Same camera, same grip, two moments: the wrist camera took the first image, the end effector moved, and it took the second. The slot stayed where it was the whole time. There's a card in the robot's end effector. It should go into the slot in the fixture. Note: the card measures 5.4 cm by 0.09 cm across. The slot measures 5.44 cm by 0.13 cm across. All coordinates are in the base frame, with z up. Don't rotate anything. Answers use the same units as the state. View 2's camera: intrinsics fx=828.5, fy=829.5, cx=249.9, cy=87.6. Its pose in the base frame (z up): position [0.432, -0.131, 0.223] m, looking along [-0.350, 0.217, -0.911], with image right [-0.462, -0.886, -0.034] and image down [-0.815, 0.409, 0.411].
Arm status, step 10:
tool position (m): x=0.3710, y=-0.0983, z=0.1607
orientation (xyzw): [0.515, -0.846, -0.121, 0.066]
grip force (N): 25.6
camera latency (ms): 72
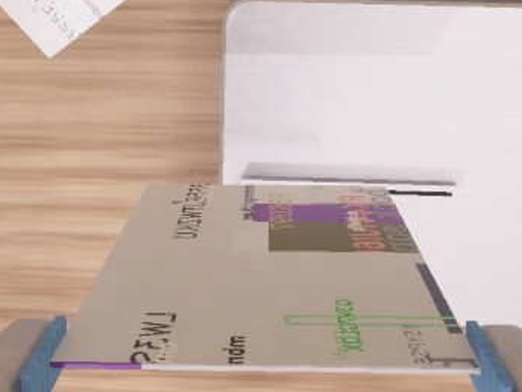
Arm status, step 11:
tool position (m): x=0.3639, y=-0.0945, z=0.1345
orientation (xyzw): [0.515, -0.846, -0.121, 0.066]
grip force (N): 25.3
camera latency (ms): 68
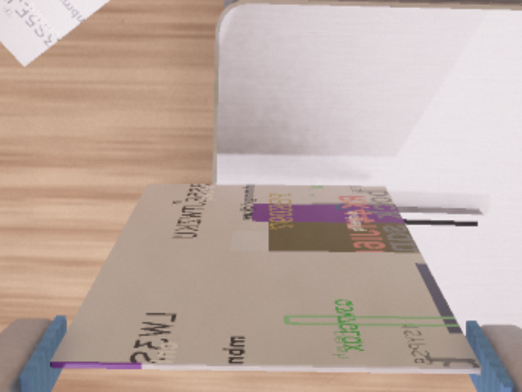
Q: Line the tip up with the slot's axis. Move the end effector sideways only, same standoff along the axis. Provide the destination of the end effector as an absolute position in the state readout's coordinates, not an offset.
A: x=0.3467, y=-0.1101, z=0.1369
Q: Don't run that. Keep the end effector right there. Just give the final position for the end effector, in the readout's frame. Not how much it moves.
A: x=0.3639, y=-0.0945, z=0.1345
